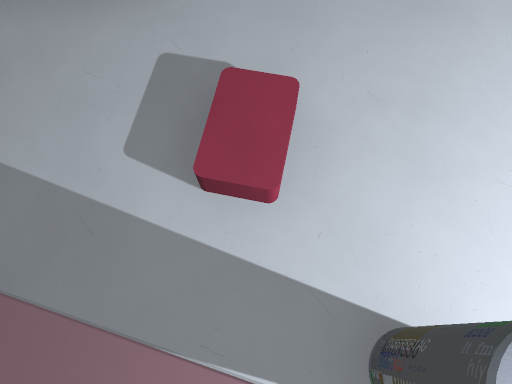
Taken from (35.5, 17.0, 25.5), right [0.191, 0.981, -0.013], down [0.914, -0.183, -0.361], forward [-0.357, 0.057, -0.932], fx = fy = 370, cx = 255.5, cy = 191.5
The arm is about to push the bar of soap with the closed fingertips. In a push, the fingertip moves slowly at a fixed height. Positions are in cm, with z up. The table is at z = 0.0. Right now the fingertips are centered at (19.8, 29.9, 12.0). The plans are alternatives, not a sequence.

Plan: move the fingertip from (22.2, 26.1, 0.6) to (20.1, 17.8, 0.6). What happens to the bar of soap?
It slides, and turns counterclockwise by about 50° (seen from above).

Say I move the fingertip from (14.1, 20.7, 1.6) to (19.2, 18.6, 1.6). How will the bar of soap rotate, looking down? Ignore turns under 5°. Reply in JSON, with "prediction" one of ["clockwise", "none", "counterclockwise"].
{"prediction": "counterclockwise"}

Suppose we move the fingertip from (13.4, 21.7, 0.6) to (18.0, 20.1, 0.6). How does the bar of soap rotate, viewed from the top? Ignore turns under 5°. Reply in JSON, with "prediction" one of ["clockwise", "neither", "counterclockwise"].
{"prediction": "neither"}

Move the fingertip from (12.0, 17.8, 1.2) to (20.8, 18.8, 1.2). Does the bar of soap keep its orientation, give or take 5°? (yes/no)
yes

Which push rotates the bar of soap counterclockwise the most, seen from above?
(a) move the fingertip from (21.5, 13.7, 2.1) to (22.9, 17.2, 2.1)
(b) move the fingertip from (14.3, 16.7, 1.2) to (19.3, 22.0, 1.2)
(a)

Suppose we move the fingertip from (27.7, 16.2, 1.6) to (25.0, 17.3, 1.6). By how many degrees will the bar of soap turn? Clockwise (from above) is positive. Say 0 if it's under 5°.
0

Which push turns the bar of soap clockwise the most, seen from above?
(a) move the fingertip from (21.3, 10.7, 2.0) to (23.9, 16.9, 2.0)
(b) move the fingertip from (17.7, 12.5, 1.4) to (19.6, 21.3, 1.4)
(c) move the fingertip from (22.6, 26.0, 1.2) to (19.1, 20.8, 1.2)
(b)
